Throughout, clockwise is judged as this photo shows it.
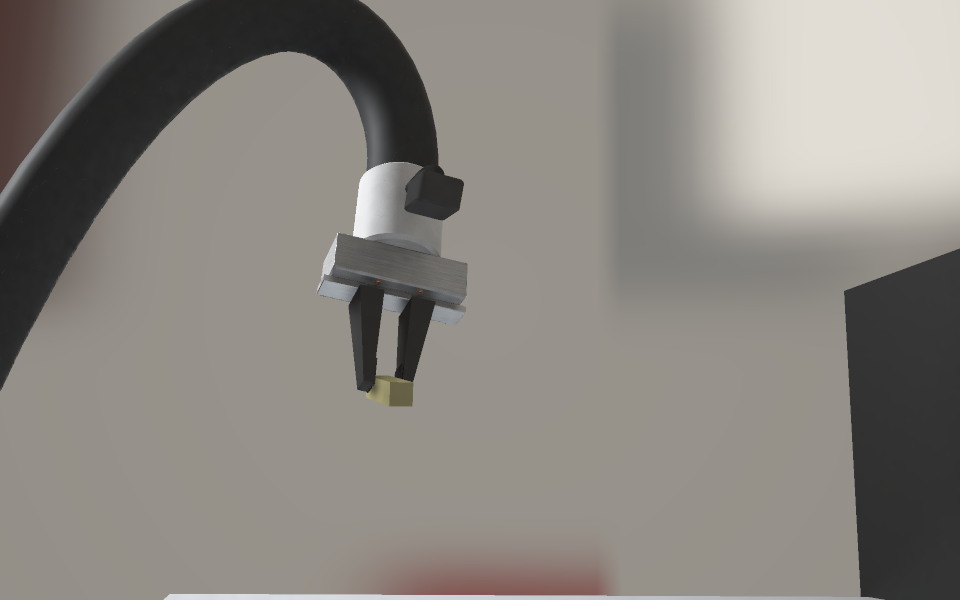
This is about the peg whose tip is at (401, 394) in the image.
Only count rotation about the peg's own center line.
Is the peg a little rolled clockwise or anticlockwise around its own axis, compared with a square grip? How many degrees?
10 degrees anticlockwise
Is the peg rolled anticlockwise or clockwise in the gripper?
Anticlockwise
